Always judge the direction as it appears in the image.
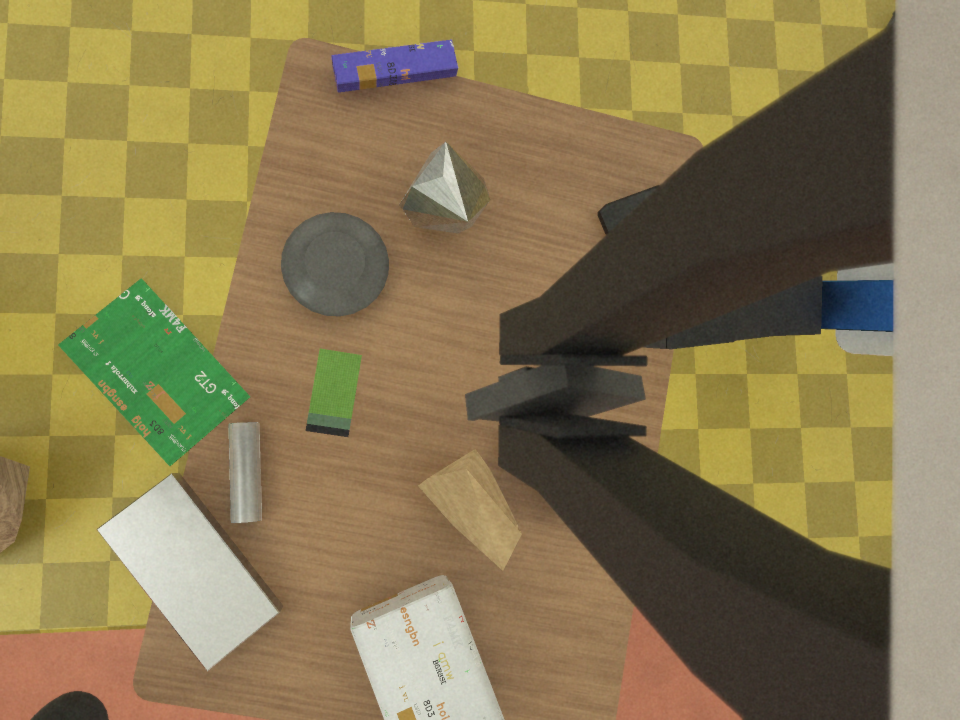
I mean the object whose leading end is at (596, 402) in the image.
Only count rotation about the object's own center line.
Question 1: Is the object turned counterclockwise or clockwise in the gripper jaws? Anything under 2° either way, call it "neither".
Counterclockwise
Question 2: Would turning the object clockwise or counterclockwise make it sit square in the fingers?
Clockwise
